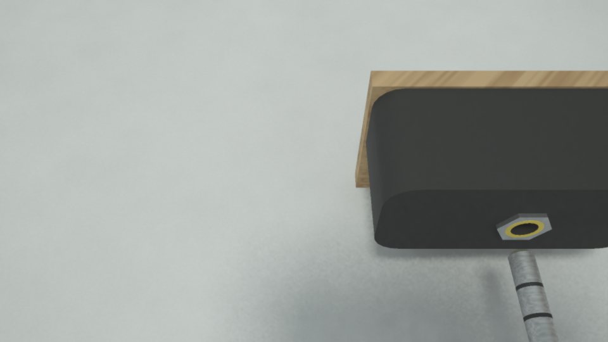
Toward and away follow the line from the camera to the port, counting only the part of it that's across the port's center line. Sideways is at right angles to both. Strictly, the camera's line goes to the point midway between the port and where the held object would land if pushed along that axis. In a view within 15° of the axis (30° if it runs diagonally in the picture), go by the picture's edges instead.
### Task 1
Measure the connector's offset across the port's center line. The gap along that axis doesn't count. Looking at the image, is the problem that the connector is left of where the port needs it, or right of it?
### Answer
It's left of it.
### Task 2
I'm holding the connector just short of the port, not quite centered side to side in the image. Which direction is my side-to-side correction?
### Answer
Rightward.
